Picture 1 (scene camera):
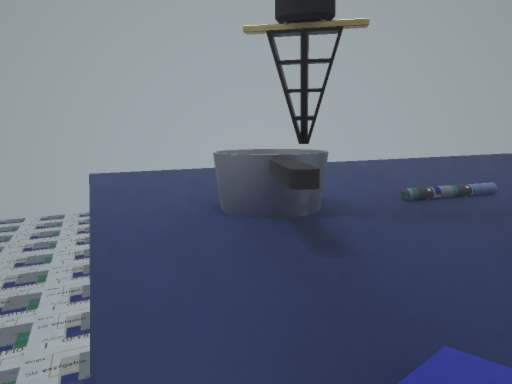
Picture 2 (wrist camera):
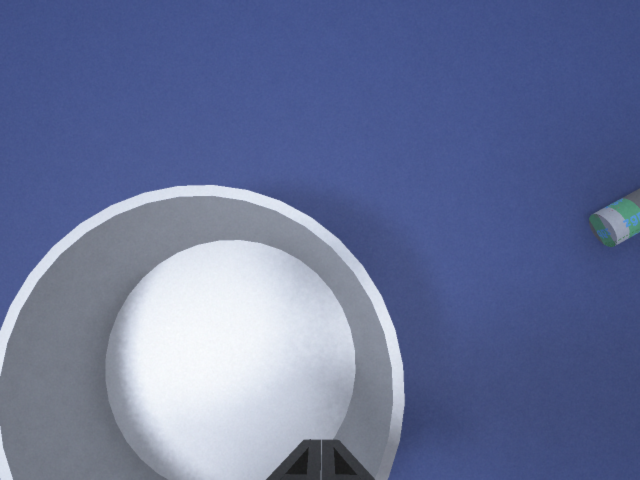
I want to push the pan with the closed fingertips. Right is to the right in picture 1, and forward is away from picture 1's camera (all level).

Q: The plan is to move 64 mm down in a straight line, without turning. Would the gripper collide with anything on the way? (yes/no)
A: yes
